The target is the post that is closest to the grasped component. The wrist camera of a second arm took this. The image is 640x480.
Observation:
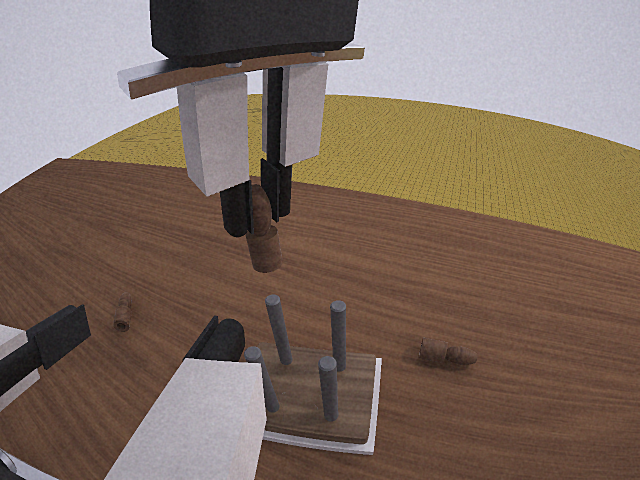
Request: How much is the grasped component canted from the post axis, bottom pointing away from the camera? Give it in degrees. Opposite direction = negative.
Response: -4
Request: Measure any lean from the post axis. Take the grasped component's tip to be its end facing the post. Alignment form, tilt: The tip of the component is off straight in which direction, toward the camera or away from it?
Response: The tip is off straight by 4° toward the camera.
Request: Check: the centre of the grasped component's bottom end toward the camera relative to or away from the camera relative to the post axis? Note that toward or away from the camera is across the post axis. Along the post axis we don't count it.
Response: away
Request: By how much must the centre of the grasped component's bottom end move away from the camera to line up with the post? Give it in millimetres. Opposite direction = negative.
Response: -4.2
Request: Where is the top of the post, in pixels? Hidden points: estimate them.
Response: (272, 298)
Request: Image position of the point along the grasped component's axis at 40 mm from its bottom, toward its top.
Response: (254, 193)
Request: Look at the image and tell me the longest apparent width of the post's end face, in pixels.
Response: 12 px
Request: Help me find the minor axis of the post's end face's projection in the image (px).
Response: 9 px
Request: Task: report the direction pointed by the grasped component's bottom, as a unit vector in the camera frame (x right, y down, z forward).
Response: [0.08, 0.84, 0.53]
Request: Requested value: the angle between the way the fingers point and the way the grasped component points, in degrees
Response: 15°
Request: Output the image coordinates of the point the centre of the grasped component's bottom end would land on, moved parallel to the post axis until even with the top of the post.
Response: (273, 293)
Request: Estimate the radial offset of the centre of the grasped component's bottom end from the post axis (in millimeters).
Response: 4.5 mm
